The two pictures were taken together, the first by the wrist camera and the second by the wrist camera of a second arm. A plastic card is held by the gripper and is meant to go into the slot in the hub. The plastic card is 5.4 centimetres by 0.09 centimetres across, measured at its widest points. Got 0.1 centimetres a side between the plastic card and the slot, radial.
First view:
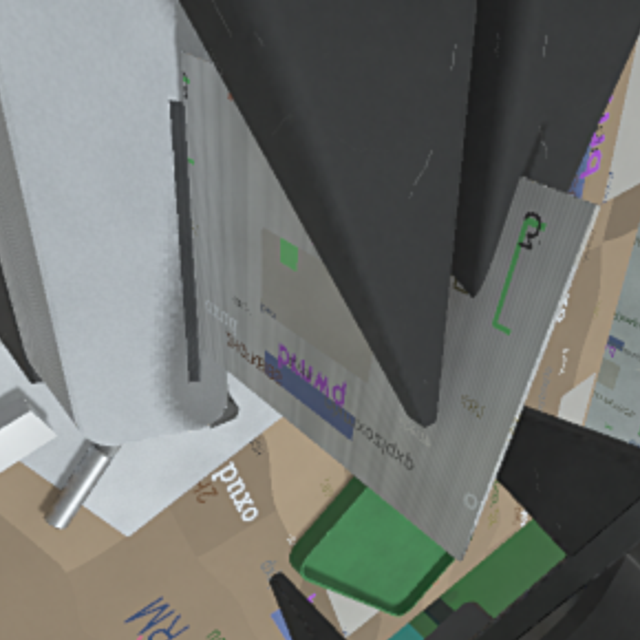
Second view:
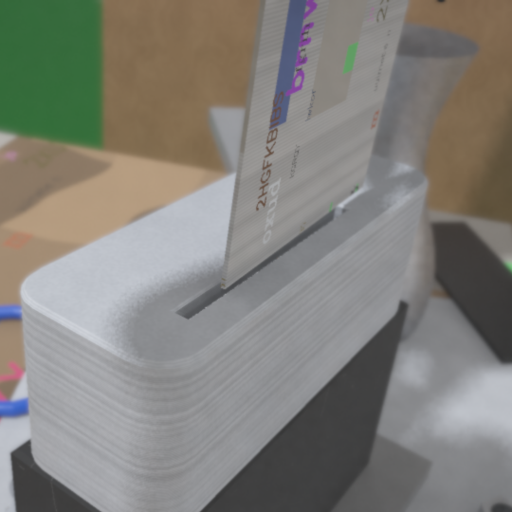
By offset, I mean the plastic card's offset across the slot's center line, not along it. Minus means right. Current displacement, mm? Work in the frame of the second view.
-5 mm

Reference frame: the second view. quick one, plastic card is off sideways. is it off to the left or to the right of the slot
to the right

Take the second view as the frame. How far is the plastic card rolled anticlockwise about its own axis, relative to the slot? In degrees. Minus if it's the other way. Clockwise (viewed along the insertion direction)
1.1

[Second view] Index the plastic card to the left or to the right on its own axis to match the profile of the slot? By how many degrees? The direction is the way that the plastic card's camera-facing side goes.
left, 1.1 degrees

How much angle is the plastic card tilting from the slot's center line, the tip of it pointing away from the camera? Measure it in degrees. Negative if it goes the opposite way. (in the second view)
2.6

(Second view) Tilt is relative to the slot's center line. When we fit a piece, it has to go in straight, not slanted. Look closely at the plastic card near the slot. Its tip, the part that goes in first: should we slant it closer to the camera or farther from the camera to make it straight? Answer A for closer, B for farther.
A

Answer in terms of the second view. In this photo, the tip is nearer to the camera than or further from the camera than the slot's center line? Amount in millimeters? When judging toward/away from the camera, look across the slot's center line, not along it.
further, 7 mm

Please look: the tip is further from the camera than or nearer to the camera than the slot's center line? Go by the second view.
further

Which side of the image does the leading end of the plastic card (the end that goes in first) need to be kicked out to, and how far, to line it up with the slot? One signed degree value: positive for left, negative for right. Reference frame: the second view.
-2.3°

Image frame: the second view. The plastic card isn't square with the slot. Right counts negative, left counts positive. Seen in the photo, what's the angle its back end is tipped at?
-2.3°

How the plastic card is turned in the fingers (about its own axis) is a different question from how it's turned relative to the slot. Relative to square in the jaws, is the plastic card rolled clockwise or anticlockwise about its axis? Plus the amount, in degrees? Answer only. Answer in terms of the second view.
clockwise, 14.3 degrees
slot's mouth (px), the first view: (188, 263)
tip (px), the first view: (193, 224)
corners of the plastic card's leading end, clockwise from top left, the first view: (181, 62), (186, 63), (202, 342), (199, 342)
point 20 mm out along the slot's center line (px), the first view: (233, 297)
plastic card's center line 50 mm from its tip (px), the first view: (347, 321)
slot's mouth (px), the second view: (273, 251)
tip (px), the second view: (300, 231)
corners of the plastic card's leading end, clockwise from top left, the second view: (224, 284), (356, 188), (359, 189), (229, 286)
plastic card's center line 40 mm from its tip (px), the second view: (342, 25)
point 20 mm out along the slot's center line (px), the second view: (286, 153)
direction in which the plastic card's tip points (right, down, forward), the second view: [-0.10, 0.83, 0.55]
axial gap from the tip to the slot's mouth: 2 mm
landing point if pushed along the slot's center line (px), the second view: (299, 238)
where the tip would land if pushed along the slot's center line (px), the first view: (190, 221)

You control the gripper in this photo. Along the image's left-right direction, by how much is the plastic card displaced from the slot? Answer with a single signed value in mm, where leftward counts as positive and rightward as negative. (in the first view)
-3 mm

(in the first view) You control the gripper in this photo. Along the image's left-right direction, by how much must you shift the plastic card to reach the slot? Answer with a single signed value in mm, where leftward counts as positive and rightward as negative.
+3 mm

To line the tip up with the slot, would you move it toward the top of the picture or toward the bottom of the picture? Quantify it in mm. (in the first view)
down, 8 mm

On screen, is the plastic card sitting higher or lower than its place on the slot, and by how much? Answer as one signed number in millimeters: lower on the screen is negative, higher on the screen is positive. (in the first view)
+8 mm
